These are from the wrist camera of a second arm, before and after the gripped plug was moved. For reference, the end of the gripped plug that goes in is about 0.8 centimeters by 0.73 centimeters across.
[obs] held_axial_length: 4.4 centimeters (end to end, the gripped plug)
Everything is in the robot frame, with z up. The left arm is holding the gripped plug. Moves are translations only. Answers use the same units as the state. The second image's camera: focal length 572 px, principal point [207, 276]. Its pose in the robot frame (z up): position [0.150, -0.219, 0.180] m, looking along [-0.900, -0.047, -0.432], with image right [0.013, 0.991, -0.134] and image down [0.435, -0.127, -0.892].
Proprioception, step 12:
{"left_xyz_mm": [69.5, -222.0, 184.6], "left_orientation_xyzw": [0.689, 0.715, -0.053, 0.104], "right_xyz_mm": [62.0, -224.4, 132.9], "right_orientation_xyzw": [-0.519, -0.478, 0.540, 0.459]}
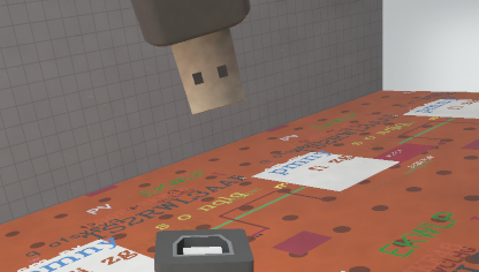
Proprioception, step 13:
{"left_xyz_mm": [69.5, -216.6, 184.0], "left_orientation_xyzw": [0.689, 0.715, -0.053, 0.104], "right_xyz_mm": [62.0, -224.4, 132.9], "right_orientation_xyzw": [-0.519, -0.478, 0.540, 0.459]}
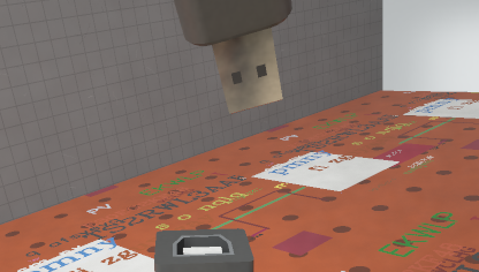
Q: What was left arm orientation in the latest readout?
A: [0.689, 0.715, -0.053, 0.104]

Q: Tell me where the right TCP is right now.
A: [62.0, -224.4, 132.9]

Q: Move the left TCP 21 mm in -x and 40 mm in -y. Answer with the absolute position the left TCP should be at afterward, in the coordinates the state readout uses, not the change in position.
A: [48.5, -256.6, 184.0]

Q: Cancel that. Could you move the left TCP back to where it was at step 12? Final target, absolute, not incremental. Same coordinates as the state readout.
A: [69.5, -222.0, 184.6]
